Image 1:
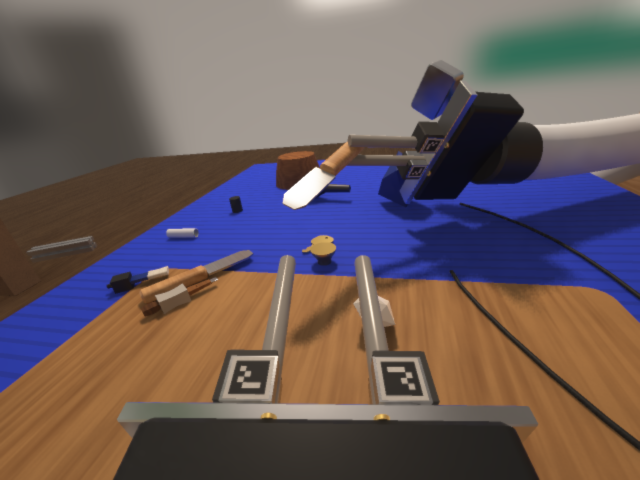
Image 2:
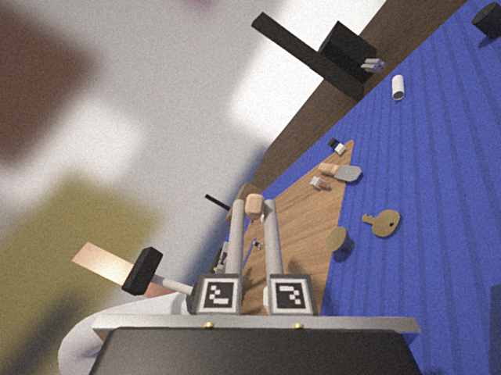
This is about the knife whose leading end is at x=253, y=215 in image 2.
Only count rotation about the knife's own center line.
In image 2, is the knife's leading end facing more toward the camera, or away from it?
away
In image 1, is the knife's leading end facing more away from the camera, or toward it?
toward
